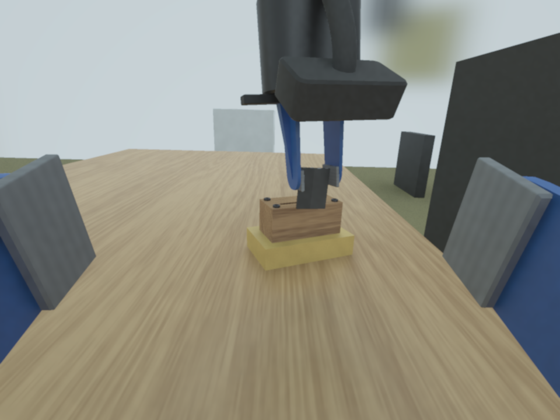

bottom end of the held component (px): (310, 208)
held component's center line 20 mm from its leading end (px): (313, 183)
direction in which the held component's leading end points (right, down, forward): [-0.08, 0.96, 0.27]
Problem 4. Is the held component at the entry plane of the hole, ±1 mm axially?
no
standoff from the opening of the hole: 6 mm
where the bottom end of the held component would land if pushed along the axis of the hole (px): (310, 216)
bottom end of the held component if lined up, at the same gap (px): (293, 196)
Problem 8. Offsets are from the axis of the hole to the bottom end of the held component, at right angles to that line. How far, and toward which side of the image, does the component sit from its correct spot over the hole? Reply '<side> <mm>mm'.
right 14mm
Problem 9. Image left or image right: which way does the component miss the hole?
Image right
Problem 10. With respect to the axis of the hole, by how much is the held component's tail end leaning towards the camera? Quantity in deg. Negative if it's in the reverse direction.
-3
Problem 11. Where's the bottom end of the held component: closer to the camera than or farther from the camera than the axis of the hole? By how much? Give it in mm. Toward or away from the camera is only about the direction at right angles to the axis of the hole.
Unclear from this view: probably between 45 mm closer and 31 mm closer. A closer look or another angle would help.
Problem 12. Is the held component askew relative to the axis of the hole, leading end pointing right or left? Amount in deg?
3 degrees left
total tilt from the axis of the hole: 4 degrees
